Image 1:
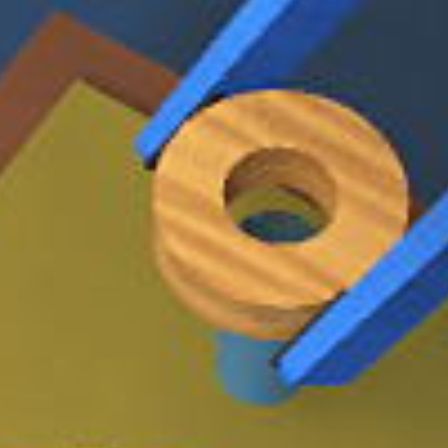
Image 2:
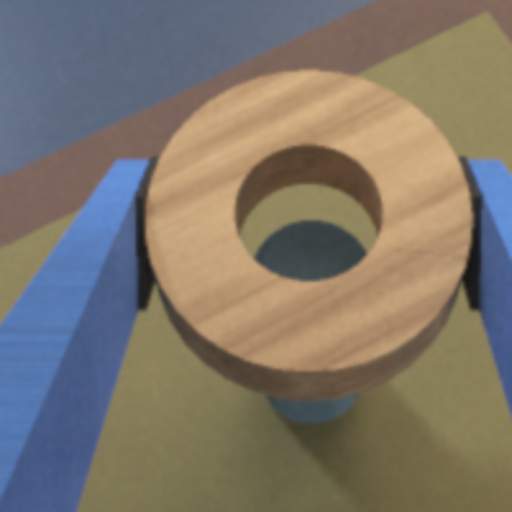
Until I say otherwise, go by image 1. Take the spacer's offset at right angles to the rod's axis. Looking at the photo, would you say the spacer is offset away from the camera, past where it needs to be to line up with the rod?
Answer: No

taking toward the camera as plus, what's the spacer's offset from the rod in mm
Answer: +1 mm

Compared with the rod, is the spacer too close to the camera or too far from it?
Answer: Too close
